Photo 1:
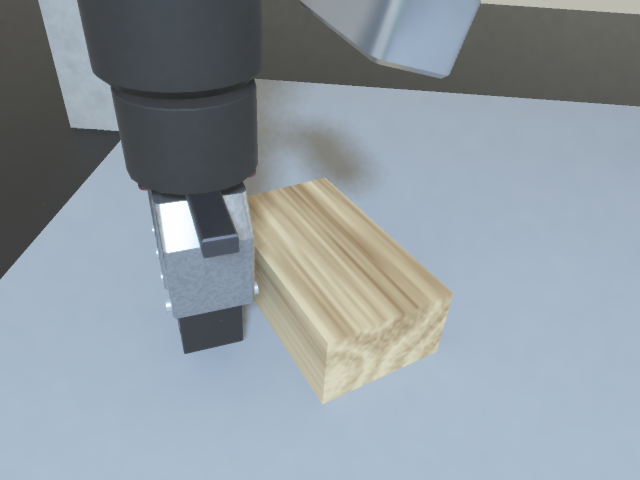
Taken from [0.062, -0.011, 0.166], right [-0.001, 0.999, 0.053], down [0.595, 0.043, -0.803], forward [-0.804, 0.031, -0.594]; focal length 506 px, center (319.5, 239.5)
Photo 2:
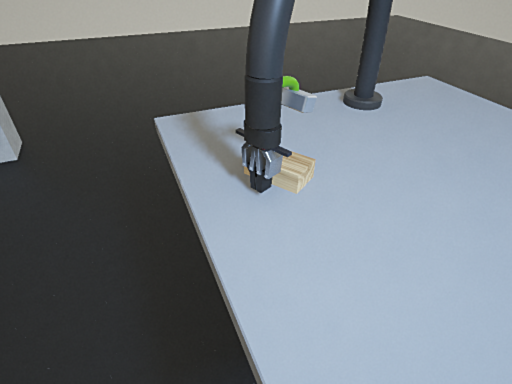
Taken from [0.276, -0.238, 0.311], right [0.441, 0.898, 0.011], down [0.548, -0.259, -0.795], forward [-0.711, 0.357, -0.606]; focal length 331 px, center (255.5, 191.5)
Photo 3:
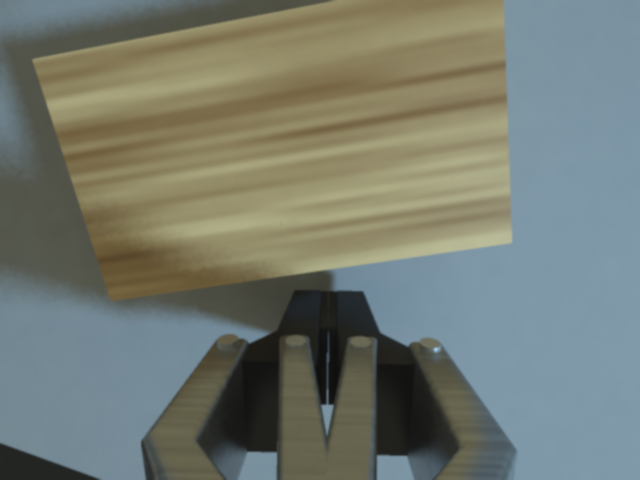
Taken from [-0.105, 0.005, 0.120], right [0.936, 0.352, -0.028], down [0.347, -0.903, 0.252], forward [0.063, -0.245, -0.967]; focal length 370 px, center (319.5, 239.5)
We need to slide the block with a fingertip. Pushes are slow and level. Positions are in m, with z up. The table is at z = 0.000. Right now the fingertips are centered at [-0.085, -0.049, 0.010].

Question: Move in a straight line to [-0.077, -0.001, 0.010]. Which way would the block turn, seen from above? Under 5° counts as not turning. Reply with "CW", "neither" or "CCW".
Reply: CCW

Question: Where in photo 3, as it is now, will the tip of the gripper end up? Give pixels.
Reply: [411, 197]

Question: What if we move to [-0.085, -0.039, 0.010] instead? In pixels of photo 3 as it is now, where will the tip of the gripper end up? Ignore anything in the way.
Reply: [339, 296]

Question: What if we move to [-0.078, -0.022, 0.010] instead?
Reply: [381, 260]

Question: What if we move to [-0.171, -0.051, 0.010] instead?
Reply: [69, 238]

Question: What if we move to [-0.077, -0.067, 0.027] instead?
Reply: [332, 412]
